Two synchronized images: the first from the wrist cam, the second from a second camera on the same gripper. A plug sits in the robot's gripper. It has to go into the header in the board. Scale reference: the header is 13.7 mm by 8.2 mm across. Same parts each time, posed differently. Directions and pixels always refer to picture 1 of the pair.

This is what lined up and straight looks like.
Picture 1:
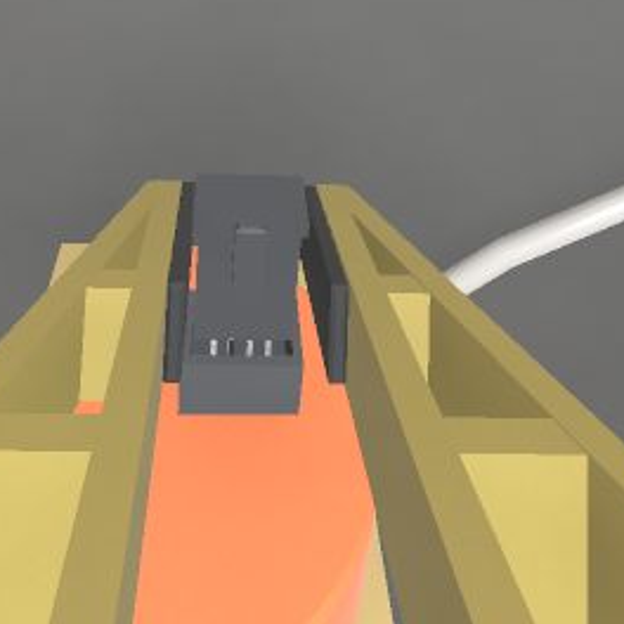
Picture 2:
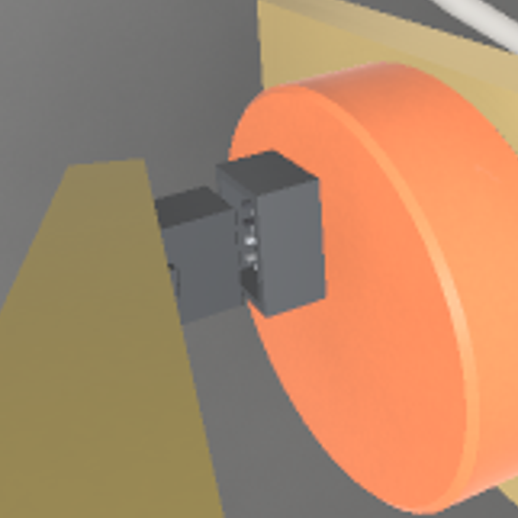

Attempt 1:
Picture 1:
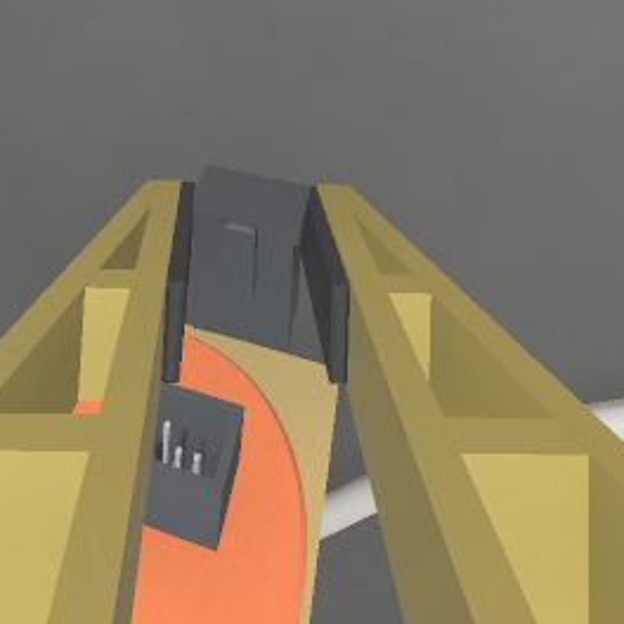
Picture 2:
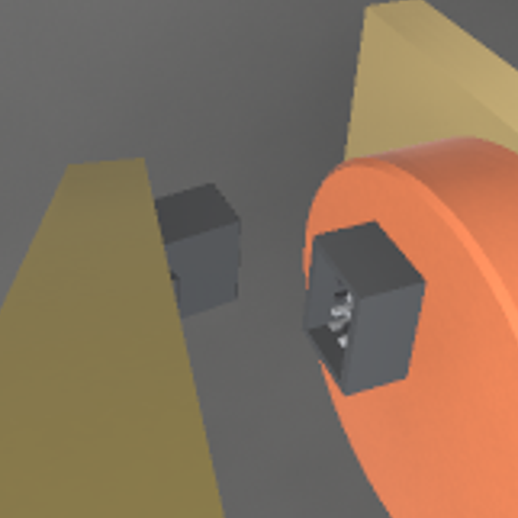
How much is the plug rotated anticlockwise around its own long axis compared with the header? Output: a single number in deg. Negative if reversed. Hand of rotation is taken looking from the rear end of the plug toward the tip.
-0.2
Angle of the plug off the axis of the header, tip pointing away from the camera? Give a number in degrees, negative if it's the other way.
3.1
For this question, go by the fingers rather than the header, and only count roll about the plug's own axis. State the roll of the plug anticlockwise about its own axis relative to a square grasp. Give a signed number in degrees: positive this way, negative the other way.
-15.9
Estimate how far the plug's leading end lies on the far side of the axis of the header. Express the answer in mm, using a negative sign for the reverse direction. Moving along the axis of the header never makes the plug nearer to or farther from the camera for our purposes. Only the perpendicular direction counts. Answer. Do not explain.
7.6
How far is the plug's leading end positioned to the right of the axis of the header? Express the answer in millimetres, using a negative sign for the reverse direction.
8.6

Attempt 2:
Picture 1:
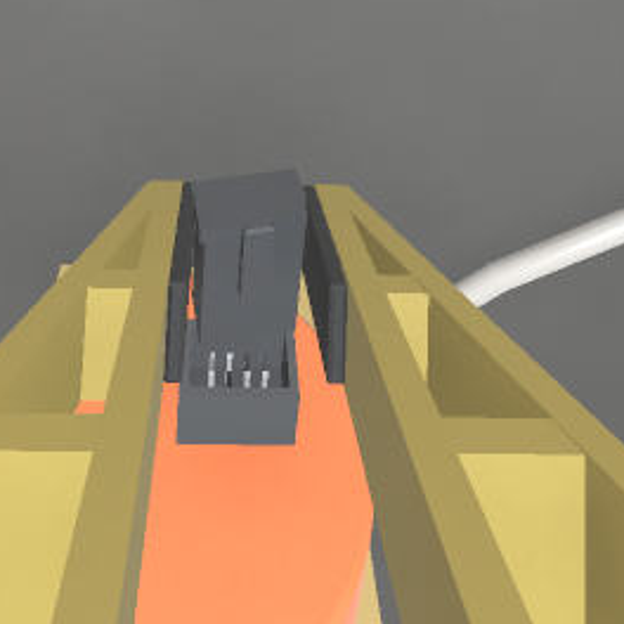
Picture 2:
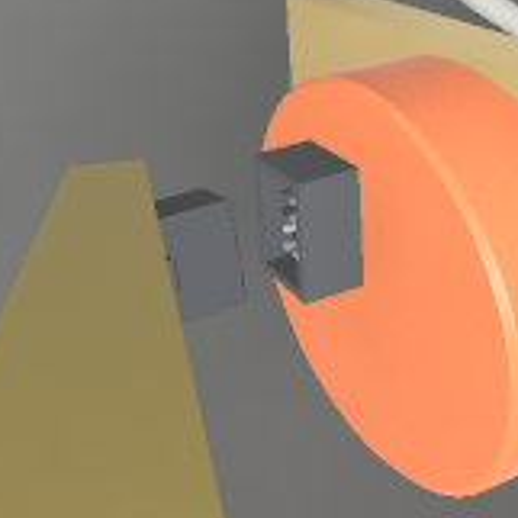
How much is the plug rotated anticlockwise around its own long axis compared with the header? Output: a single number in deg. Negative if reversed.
11.6
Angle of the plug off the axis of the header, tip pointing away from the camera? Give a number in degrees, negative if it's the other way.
-0.1
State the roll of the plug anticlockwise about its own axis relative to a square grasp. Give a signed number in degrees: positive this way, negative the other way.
11.6
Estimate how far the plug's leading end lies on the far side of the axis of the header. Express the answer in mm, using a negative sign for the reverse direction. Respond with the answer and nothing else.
-0.1
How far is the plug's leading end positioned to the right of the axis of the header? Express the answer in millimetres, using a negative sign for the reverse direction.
0.0

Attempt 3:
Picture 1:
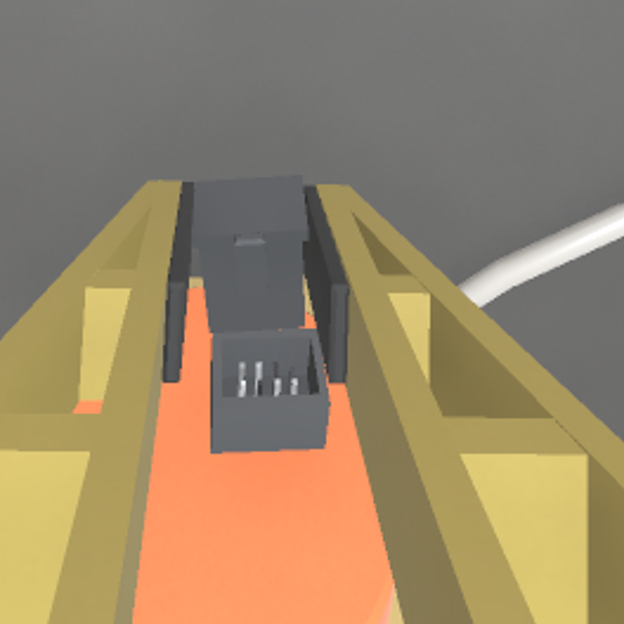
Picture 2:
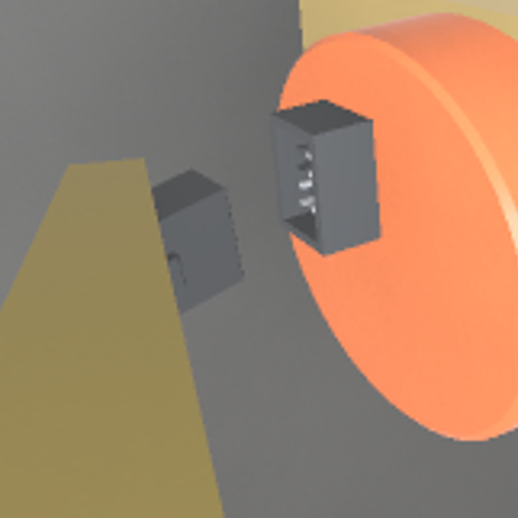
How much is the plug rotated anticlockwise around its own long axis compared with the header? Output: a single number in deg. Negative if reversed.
-2.4
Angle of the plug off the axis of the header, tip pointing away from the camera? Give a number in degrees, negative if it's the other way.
8.0
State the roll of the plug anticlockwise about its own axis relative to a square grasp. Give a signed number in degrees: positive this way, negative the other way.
0.4
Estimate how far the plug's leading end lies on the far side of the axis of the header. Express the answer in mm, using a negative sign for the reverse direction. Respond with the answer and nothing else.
-0.3
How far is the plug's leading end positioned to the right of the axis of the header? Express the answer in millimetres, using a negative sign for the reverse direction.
-2.4

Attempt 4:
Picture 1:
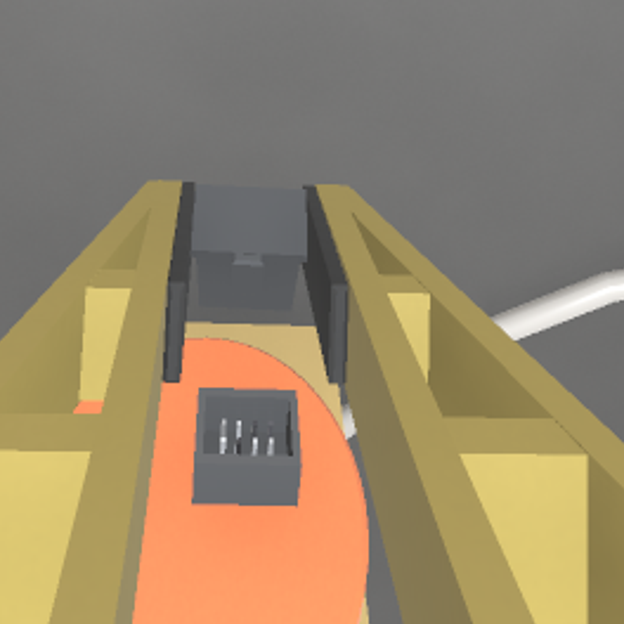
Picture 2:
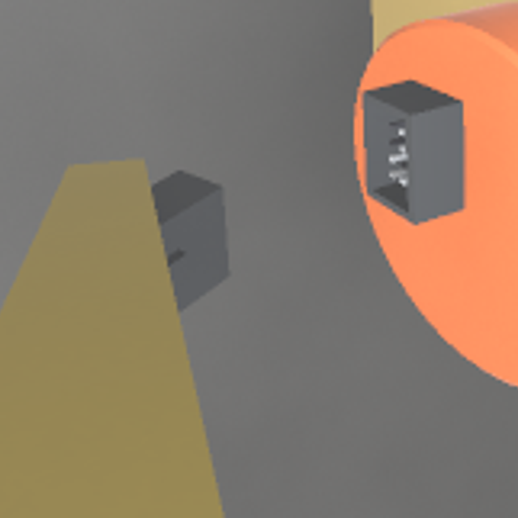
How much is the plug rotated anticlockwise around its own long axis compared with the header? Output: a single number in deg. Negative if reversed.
-1.8
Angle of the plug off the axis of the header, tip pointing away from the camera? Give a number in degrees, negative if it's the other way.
21.8
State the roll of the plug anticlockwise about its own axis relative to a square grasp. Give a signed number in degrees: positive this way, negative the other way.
-2.3
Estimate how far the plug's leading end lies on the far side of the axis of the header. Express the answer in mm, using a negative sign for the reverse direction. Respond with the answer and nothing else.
-0.1
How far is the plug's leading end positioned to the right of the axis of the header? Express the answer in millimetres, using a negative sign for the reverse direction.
-1.8

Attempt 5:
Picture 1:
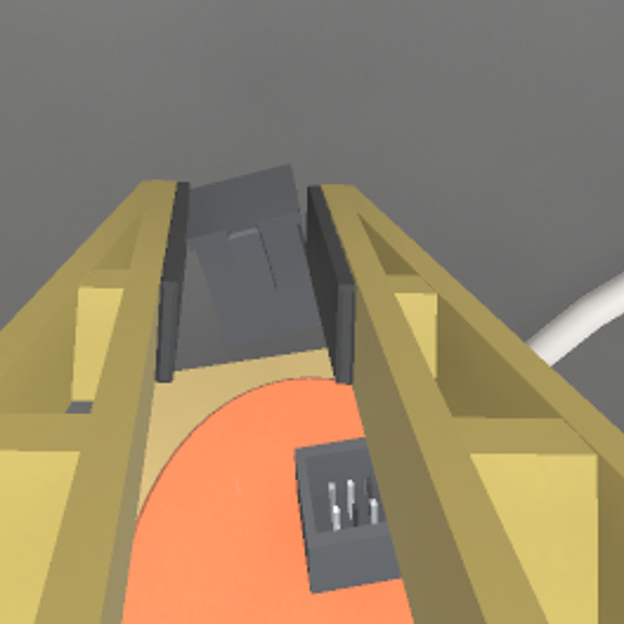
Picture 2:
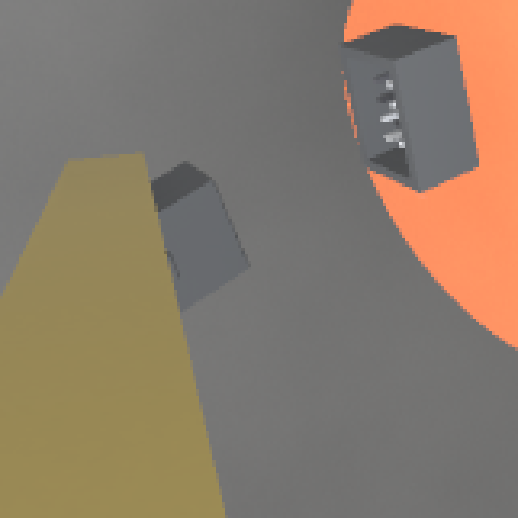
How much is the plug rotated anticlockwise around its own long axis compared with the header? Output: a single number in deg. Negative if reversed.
-1.1
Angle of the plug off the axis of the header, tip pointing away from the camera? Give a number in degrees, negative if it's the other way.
1.2
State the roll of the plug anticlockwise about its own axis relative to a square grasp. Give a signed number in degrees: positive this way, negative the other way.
3.3
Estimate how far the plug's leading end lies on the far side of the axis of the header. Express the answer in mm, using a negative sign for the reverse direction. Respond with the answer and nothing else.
9.7
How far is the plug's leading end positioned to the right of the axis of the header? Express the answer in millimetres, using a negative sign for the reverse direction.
-10.7
